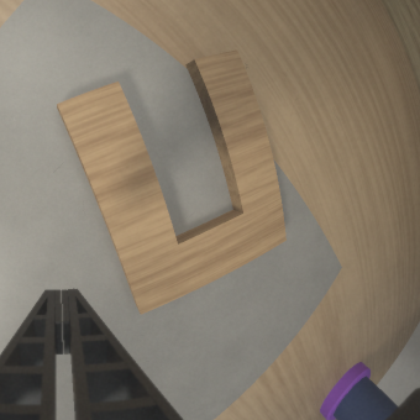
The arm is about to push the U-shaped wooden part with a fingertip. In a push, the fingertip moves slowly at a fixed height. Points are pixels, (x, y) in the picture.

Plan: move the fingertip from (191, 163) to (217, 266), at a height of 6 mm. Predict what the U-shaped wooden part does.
It slides along with almost no turn.
